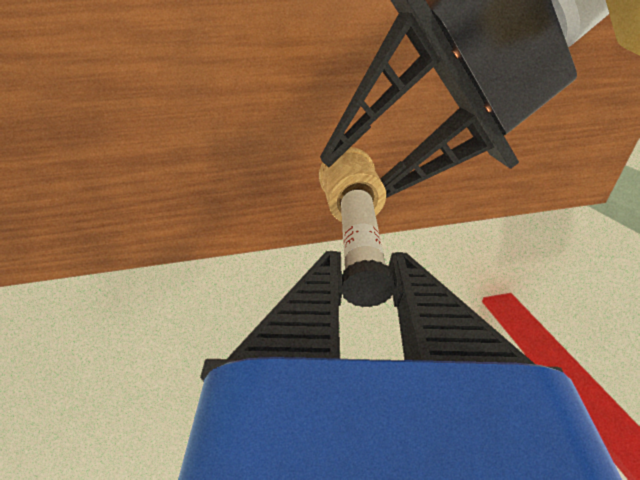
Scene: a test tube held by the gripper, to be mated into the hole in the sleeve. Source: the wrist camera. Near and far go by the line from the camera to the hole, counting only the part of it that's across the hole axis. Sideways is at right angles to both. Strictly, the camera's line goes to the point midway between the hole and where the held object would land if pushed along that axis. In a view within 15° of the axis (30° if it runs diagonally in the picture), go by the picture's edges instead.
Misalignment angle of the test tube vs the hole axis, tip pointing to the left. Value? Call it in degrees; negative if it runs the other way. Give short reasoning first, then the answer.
Tip at (356, 202)
50 mm back along its center line: (365, 268)
If it were straight, that would be at (382, 265)
The difference has a component of 17.0 px to the left
At about 2.48 px/mm, that's 17.0 / 2.48 = 6.9 mm
Its back end leans asin(6.9 / 50) = 8° that way, so its tip points to the right
=> -8
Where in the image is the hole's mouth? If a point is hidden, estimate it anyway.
(357, 200)
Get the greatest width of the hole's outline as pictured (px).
36 px
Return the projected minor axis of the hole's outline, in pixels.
30 px
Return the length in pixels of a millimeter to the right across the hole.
1.9
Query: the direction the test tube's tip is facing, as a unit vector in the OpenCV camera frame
[0.02, -0.63, 0.78]
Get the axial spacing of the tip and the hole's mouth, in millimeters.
1.1 mm
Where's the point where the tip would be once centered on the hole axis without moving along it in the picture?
(358, 201)
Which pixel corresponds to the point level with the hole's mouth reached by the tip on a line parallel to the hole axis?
(356, 201)
